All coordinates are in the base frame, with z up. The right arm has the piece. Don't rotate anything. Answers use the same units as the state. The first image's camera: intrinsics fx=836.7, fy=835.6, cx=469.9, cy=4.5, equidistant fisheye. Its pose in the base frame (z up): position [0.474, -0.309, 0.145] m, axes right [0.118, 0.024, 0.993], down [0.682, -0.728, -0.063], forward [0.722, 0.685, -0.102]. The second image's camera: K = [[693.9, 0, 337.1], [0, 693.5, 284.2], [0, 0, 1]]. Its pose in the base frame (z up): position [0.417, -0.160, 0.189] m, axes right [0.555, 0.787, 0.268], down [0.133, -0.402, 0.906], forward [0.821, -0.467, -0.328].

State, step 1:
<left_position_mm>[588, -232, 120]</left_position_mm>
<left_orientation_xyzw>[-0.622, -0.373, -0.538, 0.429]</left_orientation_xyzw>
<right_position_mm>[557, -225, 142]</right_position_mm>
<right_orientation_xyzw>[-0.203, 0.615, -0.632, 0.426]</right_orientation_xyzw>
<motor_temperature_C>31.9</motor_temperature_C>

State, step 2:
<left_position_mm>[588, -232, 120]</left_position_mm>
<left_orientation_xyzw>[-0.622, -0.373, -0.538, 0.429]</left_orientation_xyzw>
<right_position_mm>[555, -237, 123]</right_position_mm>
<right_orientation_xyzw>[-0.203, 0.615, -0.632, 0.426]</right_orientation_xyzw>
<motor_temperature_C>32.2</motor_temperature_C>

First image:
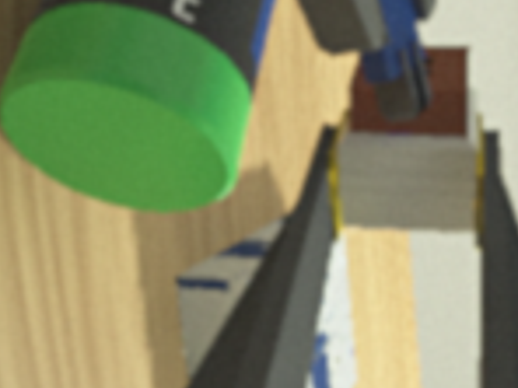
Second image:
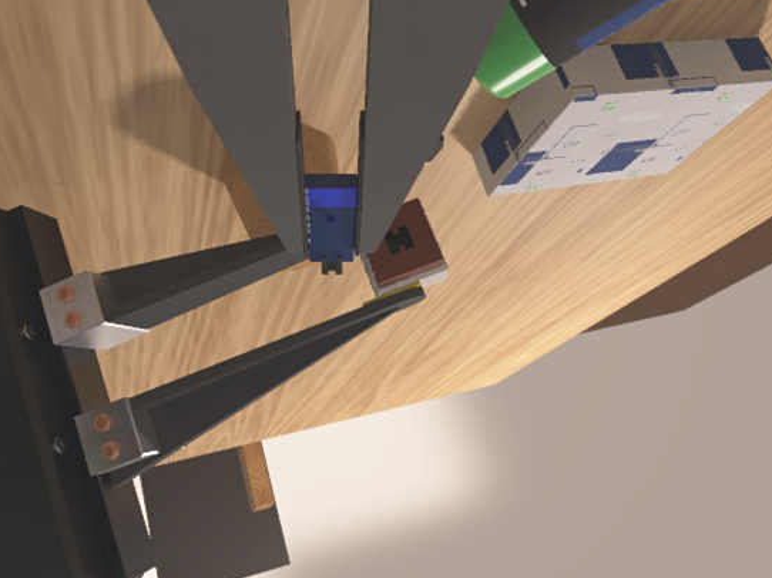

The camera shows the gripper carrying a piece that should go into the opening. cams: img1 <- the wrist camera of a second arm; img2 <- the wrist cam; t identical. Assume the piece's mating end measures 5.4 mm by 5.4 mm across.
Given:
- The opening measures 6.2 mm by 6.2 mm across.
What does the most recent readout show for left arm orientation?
[-0.622, -0.373, -0.538, 0.429]
